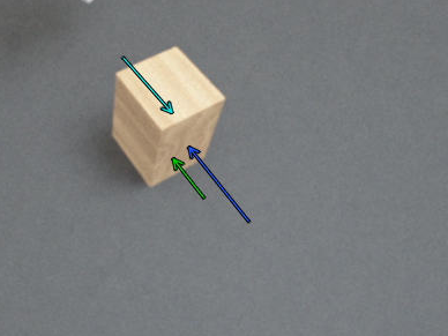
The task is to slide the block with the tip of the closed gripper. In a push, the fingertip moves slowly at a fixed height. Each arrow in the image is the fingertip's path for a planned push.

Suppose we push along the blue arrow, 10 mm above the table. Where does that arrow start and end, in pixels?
From [248, 221] to [189, 147]

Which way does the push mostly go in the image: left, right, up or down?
up

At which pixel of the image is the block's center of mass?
[162, 118]

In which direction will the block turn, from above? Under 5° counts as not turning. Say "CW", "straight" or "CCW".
CCW
